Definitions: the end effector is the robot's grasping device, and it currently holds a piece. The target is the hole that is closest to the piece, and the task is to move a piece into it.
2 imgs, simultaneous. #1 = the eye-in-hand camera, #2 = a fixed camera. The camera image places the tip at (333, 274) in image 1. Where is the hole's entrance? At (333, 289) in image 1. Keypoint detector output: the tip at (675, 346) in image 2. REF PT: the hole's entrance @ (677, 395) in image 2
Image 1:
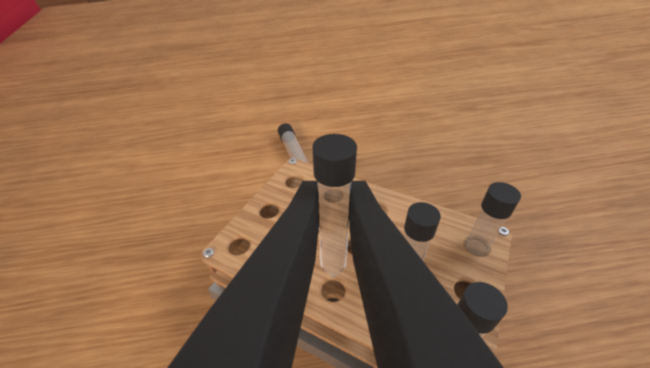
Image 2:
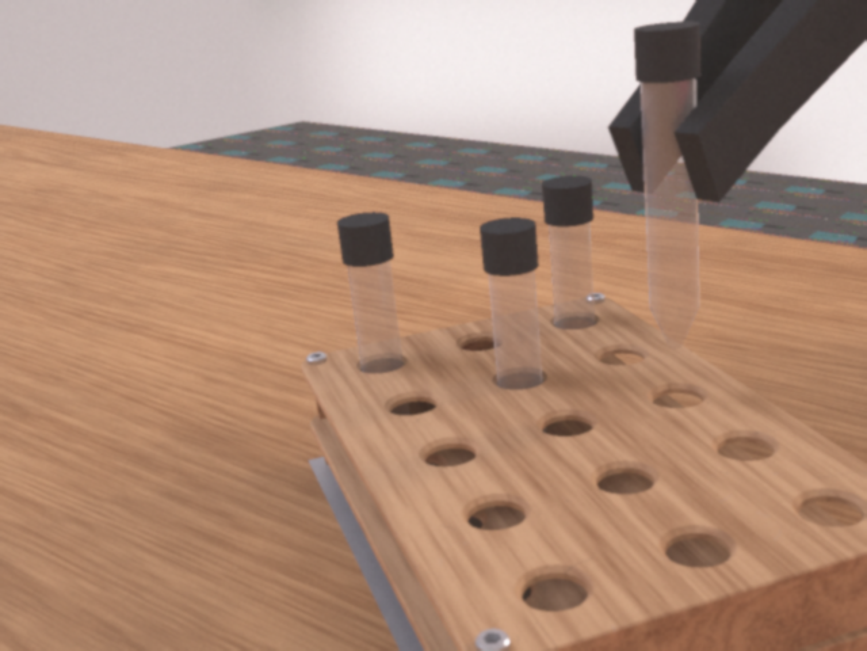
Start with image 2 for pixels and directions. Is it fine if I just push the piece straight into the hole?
Yes. It's lined up and straight, so push it straight in.
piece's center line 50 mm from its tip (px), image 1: (333, 211)
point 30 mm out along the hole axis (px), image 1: (333, 258)
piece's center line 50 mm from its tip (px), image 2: (670, 163)
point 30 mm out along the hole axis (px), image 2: (675, 292)
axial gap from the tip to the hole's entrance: 15 mm
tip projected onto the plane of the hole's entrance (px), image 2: (676, 395)
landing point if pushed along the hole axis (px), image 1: (333, 288)
